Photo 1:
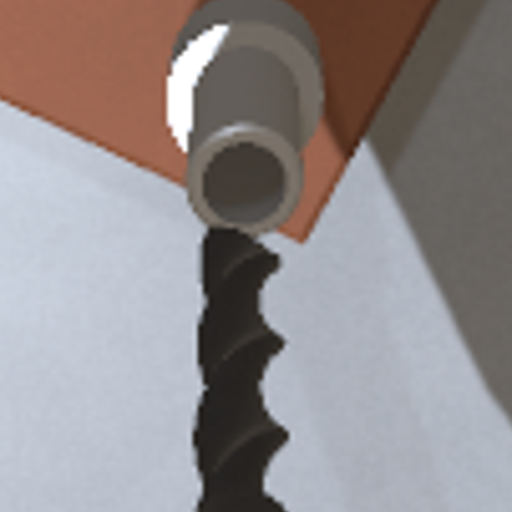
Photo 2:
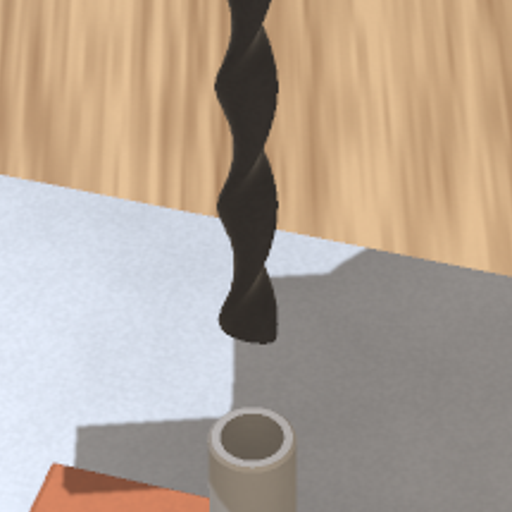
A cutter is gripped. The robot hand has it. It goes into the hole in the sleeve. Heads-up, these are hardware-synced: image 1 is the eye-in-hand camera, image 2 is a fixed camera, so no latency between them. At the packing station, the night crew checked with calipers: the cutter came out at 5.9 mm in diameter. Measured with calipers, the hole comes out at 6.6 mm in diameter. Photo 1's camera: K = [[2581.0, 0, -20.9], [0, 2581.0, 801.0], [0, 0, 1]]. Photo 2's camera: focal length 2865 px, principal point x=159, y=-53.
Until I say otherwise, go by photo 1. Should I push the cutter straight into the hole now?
Yes. It's lined up and straight, so slide it straight in.
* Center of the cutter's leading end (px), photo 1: x=240, y=250
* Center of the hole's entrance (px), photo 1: x=244, y=184
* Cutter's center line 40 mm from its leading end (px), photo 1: x=241, y=492
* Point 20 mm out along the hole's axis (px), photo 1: x=244, y=277
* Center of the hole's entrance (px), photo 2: x=252, y=436
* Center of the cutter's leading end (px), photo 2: x=248, y=332
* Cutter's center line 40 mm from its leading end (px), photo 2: x=245, y=13
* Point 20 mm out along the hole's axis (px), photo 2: x=250, y=292
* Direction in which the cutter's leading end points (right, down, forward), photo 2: [0.02, 0.80, 0.60]
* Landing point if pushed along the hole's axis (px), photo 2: x=249, y=437
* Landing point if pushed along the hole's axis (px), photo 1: x=241, y=183
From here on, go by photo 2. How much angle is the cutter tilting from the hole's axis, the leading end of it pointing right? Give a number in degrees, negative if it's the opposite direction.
-0.3
